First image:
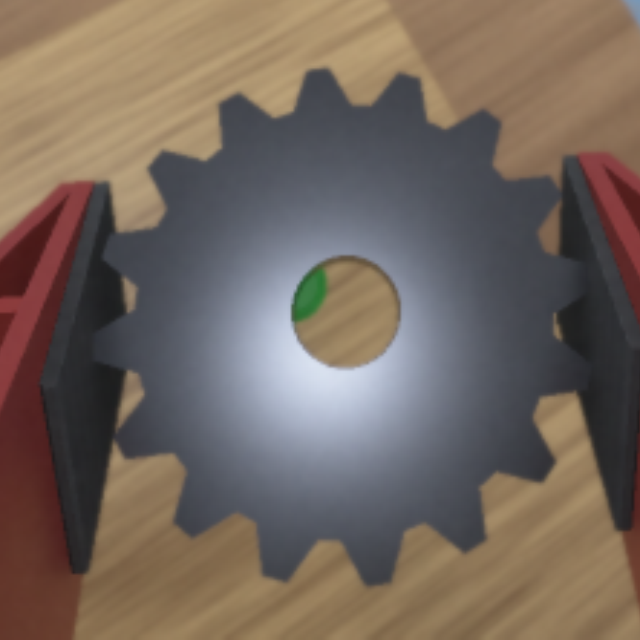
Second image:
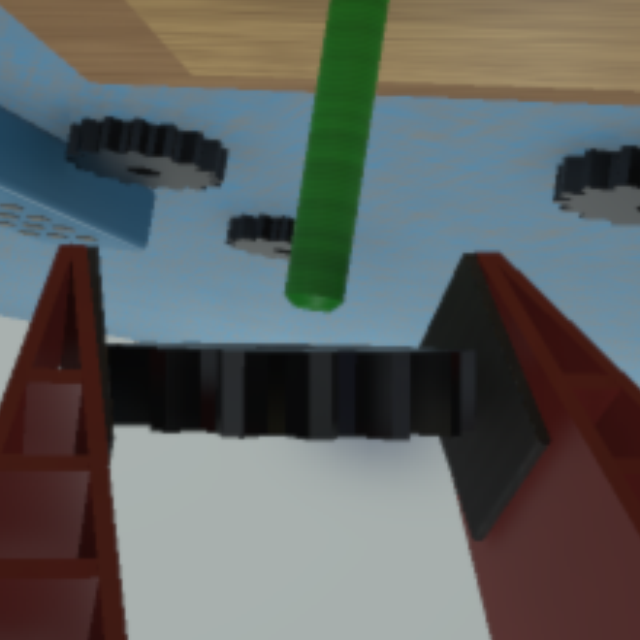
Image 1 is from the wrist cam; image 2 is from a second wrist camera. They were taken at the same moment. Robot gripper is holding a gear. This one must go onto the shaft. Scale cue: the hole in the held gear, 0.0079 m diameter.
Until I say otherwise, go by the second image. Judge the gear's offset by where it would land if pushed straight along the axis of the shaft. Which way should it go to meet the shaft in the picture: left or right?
Right
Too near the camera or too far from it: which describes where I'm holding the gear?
Too near the camera.
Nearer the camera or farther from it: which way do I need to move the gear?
Farther from it.
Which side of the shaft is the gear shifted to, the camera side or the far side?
The camera side, 3 mm.
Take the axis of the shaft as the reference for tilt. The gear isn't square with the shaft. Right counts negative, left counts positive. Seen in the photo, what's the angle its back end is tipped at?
-8°
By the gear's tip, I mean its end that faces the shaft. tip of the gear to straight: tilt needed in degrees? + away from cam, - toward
+5°
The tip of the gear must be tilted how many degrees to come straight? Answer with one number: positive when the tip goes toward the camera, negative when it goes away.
-5°
